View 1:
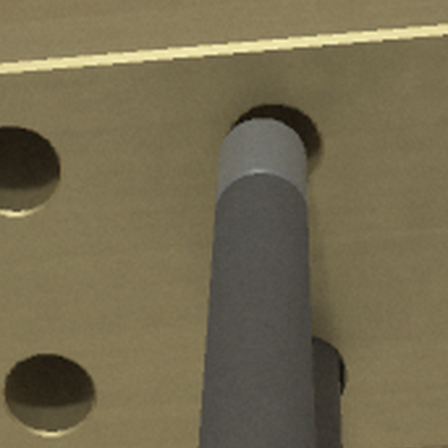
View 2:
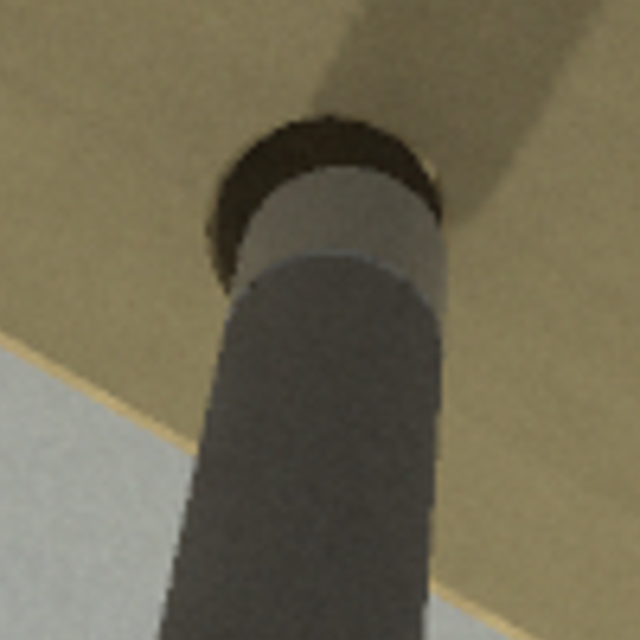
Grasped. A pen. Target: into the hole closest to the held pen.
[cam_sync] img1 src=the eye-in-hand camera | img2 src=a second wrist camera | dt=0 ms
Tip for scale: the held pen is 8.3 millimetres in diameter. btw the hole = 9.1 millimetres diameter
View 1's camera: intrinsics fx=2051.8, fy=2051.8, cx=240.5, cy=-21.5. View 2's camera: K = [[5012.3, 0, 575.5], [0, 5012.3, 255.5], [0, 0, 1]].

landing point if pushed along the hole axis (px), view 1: (262, 146)
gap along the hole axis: 2 mm
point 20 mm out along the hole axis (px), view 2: (326, 353)
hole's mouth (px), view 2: (328, 230)
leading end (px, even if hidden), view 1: (262, 155)

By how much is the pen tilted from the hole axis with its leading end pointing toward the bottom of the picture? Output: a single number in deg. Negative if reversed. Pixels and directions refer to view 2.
-2.5
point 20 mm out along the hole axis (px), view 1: (272, 250)
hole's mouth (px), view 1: (273, 149)
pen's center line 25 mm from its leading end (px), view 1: (260, 271)

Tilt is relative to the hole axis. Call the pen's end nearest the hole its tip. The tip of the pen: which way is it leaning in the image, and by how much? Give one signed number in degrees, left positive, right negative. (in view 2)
-2.2°

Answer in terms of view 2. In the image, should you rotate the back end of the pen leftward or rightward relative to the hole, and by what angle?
Rightward, 2.2°

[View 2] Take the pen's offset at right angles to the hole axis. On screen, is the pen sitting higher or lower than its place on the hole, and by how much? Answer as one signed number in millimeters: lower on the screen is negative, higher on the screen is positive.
-1 mm

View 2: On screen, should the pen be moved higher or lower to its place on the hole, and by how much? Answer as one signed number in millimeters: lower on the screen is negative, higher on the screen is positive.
+1 mm
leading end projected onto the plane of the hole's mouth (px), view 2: (345, 250)
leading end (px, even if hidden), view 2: (345, 261)
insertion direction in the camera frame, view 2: [-0.04, -0.23, 0.97]

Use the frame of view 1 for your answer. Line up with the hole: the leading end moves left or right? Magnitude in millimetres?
1 mm right
